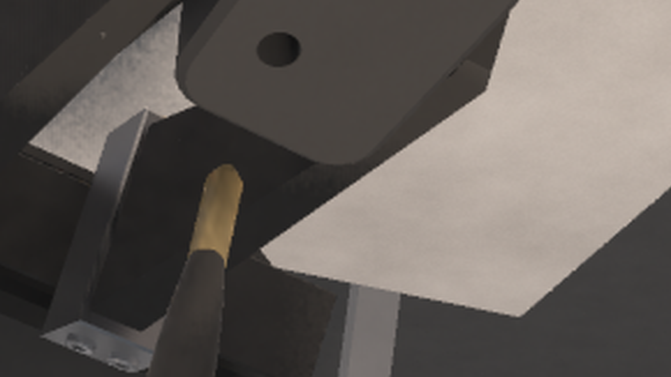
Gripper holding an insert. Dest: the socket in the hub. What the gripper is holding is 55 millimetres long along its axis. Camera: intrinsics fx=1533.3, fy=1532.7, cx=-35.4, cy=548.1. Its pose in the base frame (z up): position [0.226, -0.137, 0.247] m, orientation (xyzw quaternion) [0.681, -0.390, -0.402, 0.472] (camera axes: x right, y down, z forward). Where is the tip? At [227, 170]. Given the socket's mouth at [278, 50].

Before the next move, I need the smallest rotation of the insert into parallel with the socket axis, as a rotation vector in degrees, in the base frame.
[5, 2, -2]

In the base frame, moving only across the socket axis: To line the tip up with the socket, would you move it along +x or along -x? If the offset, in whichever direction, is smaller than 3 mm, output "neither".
+x

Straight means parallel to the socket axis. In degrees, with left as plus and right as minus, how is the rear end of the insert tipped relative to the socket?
+6°

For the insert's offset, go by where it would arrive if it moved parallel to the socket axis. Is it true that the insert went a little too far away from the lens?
Yes

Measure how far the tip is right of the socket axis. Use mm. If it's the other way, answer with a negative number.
-4

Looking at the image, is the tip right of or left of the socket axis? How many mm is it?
4 mm left

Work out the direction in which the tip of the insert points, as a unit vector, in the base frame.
[-0.27, -0.19, -0.94]
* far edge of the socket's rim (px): [277, 67]
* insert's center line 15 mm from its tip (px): [202, 278]
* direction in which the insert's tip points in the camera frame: [0.24, -0.81, 0.53]

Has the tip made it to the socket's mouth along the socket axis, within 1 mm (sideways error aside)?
no
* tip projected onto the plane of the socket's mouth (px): [230, 117]
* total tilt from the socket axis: 6 degrees
